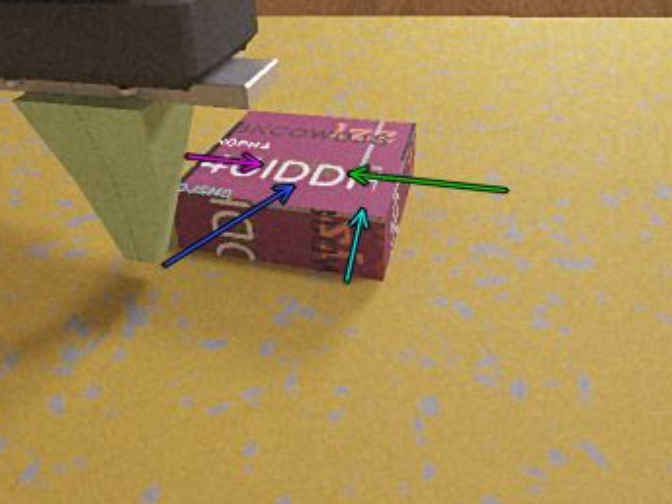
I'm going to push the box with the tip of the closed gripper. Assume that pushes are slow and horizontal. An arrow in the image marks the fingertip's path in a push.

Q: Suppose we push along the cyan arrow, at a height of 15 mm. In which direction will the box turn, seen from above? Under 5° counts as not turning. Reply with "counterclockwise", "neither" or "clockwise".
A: counterclockwise
